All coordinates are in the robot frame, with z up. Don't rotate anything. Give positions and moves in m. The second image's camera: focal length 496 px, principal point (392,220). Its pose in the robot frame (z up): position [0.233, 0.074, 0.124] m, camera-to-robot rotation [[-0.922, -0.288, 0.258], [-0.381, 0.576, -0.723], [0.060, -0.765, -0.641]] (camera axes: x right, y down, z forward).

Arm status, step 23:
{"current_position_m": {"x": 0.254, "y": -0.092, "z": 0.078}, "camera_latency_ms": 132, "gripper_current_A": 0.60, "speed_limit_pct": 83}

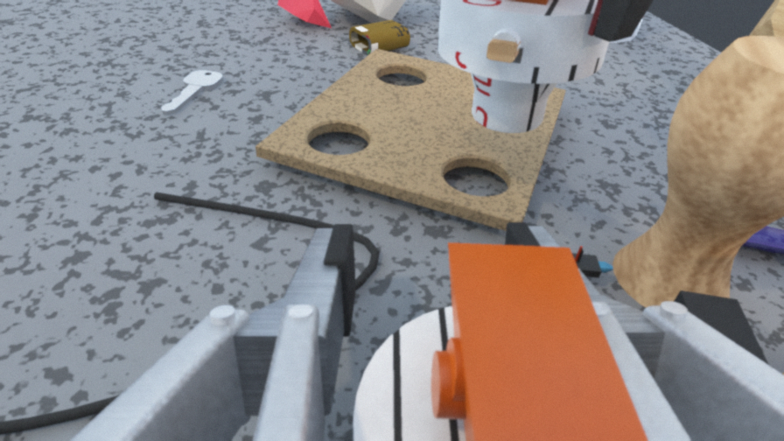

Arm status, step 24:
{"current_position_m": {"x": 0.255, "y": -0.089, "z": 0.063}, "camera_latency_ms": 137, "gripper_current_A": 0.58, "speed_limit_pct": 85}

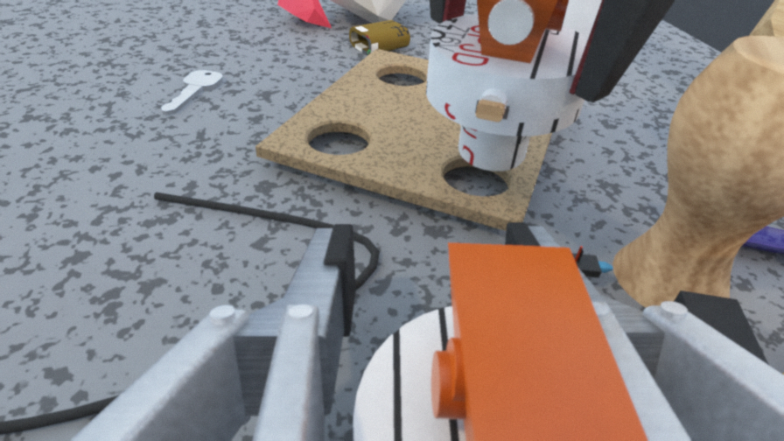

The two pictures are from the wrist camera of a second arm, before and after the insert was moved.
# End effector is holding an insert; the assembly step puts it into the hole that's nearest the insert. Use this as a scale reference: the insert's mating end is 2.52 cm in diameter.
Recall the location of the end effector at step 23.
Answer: {"x": 0.254, "y": -0.092, "z": 0.078}
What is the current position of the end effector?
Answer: {"x": 0.255, "y": -0.089, "z": 0.063}
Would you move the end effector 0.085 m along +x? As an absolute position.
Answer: {"x": 0.340, "y": -0.089, "z": 0.063}
